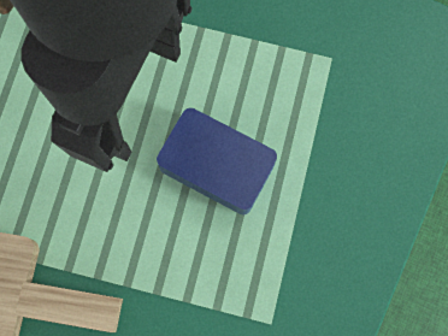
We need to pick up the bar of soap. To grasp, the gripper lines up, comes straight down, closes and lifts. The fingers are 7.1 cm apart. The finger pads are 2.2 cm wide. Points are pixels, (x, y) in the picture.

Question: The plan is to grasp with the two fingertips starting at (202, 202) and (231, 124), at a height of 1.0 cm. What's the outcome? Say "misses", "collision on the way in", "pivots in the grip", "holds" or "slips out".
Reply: holds
